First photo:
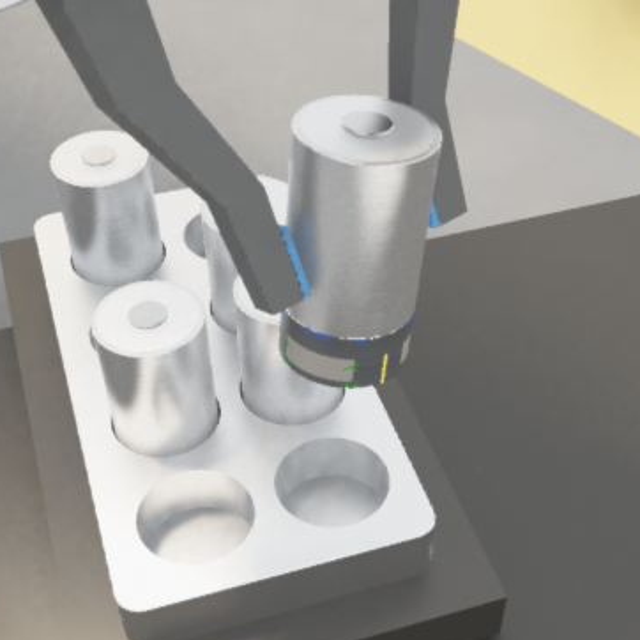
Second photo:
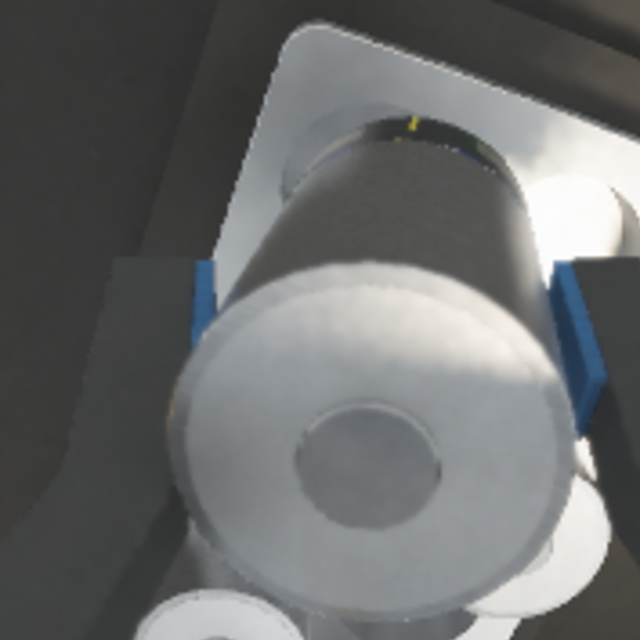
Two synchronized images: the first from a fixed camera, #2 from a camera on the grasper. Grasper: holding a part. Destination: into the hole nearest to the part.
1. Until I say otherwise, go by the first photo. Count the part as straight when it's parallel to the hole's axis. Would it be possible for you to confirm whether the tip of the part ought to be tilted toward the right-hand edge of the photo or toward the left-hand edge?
It ought to be tilted toward the right-hand edge.
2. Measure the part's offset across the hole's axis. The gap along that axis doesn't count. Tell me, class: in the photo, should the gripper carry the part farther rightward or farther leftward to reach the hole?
It should carry it farther leftward.
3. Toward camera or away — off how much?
8 mm toward the camera.
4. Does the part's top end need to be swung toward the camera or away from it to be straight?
The top end needs to be swung toward the camera.
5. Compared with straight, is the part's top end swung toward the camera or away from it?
The top end is swung away from the camera.
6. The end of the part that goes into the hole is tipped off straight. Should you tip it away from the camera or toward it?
away
